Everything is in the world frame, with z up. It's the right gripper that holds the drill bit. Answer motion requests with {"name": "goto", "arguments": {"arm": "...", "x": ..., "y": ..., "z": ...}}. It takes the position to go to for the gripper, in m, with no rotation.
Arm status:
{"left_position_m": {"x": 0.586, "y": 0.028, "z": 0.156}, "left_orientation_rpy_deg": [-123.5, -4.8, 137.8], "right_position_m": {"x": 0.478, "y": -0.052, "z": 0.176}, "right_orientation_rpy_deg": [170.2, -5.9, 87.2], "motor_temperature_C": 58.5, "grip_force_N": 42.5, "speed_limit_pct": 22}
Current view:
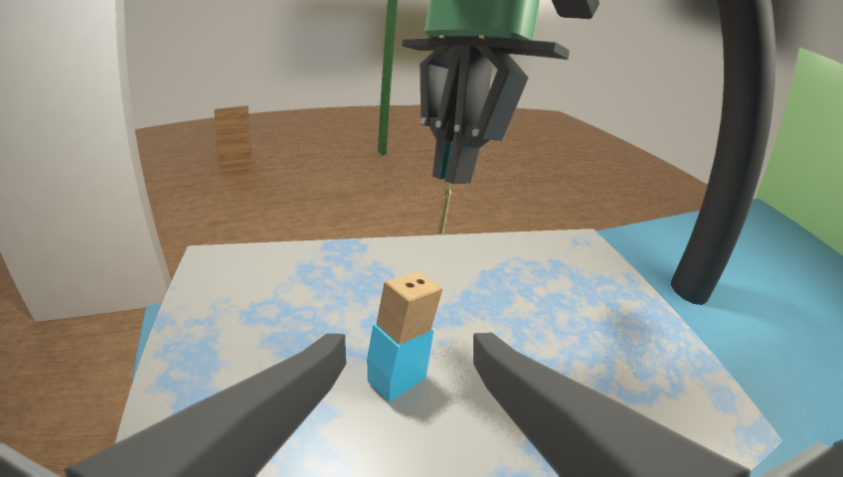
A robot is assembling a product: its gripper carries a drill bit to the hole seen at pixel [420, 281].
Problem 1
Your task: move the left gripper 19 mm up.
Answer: {"name": "goto", "arguments": {"arm": "left", "x": 0.586, "y": 0.028, "z": 0.175}}
